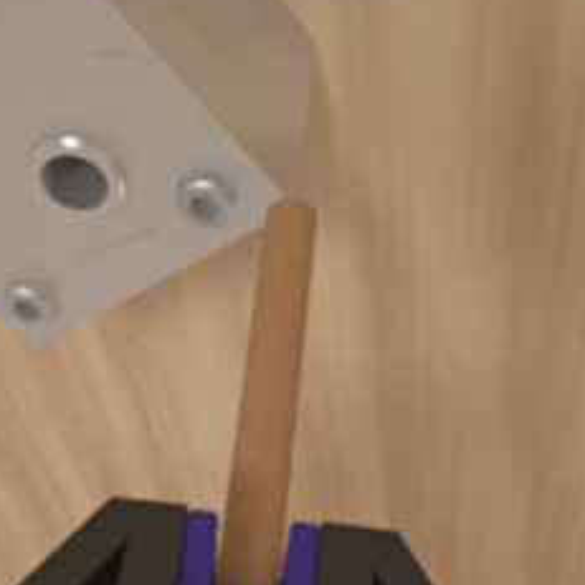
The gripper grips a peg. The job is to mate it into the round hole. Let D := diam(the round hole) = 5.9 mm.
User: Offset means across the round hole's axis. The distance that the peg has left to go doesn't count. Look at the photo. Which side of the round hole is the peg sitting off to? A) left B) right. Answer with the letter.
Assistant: B
